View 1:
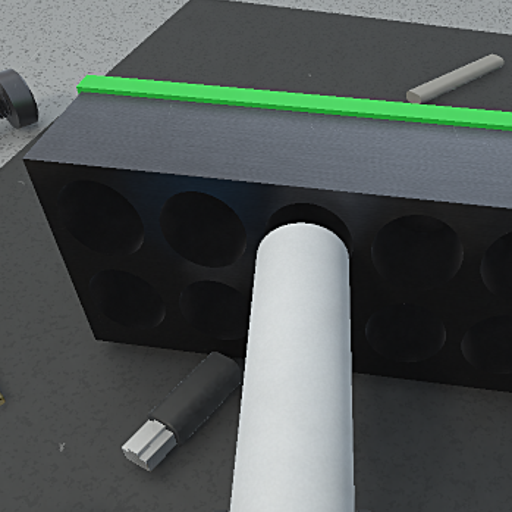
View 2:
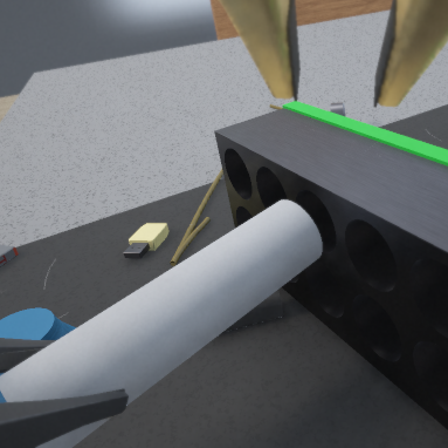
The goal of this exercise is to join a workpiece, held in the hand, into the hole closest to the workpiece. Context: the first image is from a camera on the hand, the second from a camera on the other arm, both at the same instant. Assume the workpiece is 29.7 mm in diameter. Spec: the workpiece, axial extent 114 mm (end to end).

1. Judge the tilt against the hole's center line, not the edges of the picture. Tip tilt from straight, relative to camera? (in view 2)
6° away from the camera.
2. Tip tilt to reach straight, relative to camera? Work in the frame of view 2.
6° toward the camera.
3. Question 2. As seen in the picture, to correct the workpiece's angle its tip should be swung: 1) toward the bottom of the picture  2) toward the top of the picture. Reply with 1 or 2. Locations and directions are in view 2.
1
